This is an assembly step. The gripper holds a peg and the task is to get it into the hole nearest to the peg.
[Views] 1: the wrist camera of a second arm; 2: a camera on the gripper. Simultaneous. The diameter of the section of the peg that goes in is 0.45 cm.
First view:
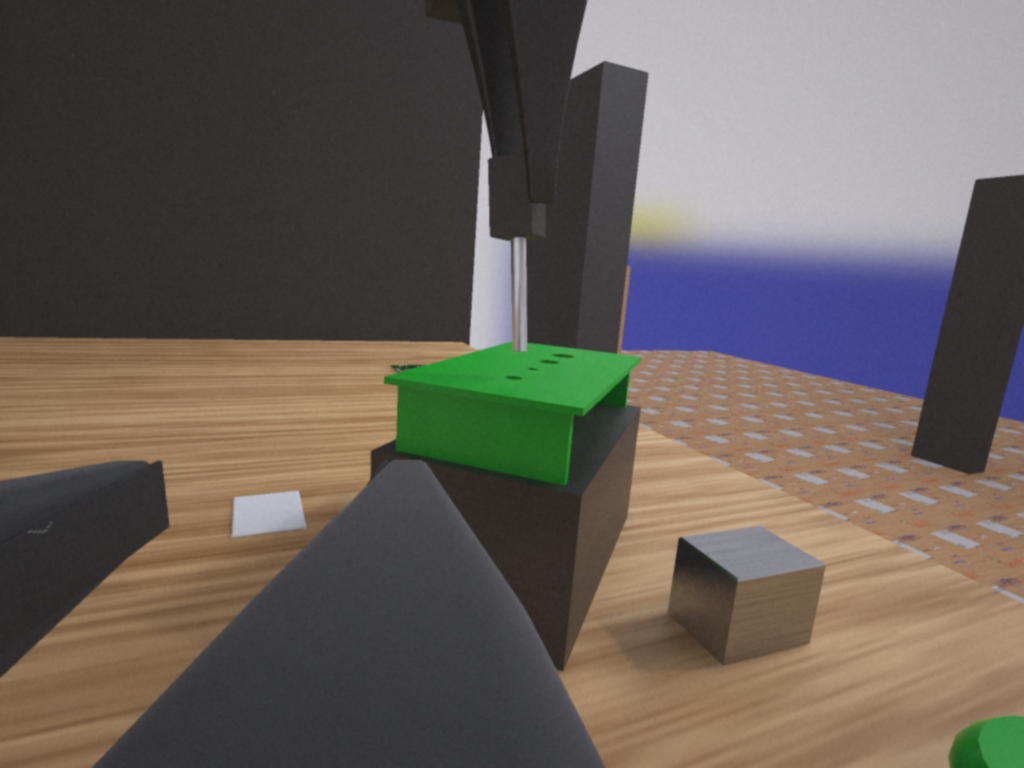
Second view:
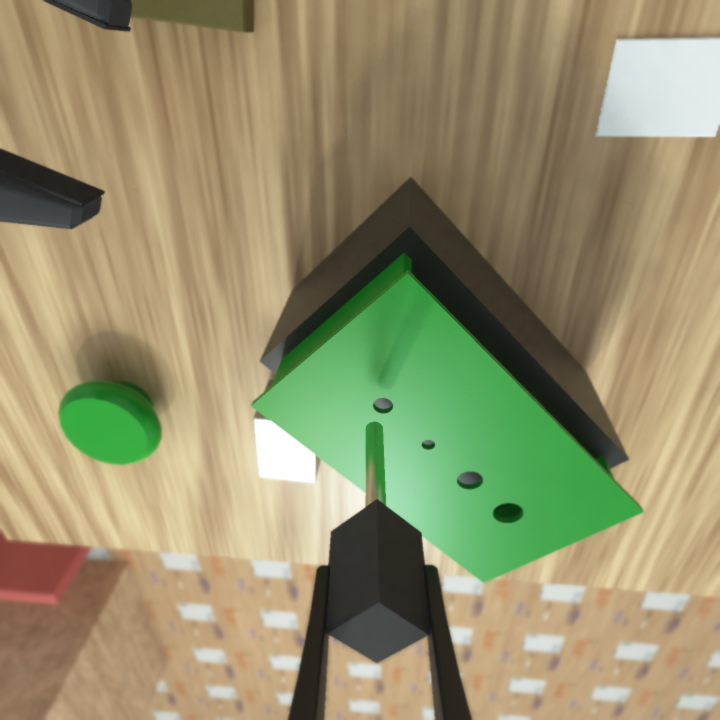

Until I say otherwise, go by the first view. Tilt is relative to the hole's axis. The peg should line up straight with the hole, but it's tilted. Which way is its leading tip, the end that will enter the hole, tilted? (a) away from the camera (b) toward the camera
b
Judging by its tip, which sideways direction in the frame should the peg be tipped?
Left
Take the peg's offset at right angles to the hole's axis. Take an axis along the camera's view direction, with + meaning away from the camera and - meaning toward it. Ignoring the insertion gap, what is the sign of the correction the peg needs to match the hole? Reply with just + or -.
+
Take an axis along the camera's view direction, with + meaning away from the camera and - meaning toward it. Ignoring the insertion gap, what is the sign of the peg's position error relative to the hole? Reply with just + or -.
-
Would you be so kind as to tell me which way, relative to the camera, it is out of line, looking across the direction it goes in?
Toward the camera
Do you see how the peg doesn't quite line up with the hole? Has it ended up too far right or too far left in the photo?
It's ended up too far right.
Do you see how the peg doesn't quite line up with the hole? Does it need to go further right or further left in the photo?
It needs to go further left.
